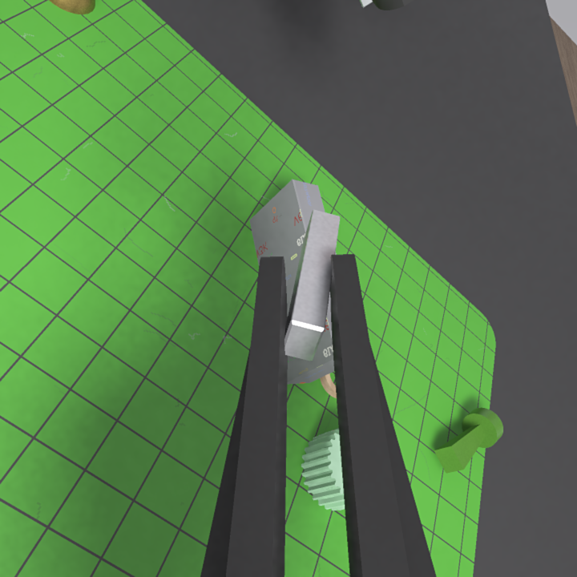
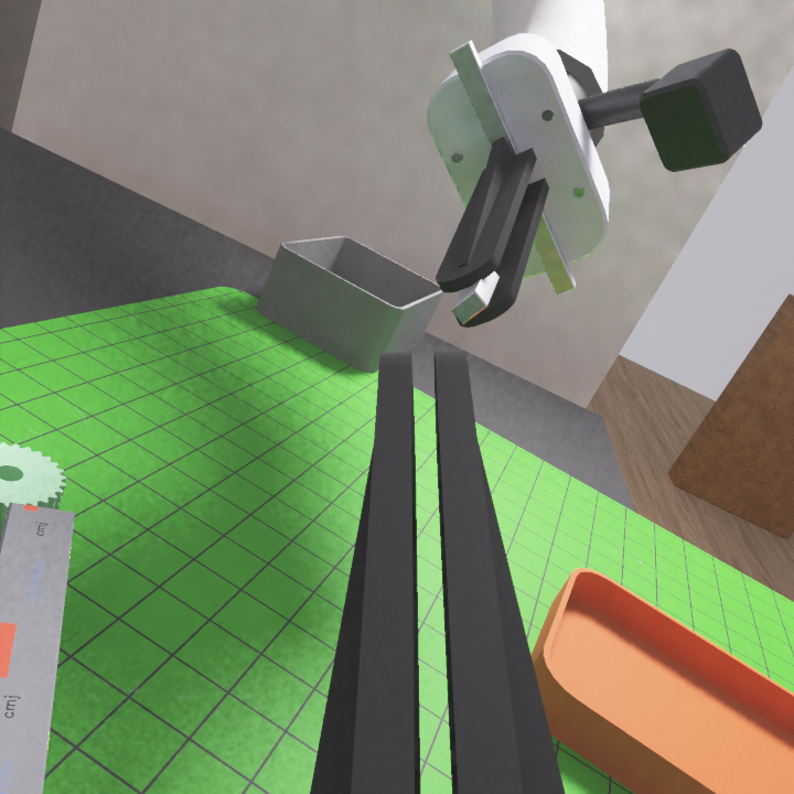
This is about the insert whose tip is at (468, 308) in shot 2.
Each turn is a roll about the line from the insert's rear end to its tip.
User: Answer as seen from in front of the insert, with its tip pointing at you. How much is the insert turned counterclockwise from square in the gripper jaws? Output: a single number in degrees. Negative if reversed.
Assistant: 15

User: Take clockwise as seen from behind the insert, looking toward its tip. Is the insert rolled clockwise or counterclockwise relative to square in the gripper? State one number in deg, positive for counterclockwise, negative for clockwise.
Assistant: -15

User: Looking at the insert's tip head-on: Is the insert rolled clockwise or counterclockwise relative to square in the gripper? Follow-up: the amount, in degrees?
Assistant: Counterclockwise, 15°

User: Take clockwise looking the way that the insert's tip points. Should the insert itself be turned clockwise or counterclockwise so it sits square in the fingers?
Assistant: Counterclockwise
